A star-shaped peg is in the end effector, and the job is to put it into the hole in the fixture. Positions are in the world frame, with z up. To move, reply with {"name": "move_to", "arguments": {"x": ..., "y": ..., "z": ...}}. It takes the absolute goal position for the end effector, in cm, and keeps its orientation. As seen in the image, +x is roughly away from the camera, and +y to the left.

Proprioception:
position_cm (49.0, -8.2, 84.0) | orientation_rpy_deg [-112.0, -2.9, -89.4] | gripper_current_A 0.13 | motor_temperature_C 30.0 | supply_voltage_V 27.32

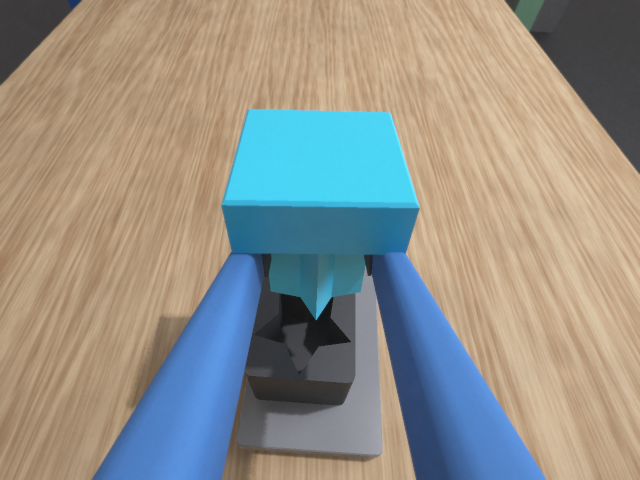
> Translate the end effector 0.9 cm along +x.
{"name": "move_to", "arguments": {"x": 49.9, "y": -8.2, "z": 84.0}}
